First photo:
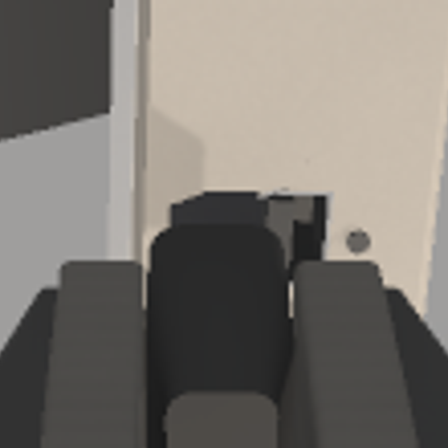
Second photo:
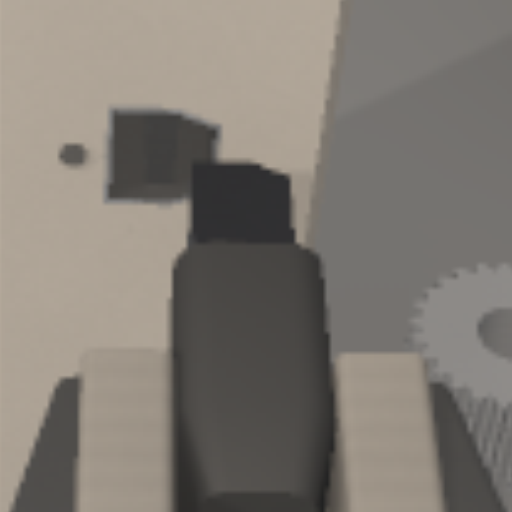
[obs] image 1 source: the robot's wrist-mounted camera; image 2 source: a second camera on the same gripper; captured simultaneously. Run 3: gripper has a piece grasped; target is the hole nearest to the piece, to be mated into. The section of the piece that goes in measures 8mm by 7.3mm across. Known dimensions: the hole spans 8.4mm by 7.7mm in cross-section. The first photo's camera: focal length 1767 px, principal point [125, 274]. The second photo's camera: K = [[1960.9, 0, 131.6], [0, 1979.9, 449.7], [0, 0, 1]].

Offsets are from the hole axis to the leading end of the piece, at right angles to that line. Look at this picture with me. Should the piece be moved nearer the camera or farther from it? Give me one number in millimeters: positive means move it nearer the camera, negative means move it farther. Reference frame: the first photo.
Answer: -2.4 mm

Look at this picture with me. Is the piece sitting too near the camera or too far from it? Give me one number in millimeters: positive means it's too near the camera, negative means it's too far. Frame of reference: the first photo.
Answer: +2.4 mm

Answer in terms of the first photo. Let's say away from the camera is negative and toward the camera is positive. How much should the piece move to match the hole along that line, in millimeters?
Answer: -2.4 mm

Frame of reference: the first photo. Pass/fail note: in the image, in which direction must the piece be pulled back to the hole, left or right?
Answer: Right

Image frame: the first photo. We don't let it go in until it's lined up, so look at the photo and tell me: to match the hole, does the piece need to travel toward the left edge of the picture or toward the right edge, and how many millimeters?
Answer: Toward the right edge, 5.5 mm

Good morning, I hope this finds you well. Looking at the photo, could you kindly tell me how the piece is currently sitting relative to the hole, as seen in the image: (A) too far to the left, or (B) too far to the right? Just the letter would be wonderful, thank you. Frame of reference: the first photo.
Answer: A
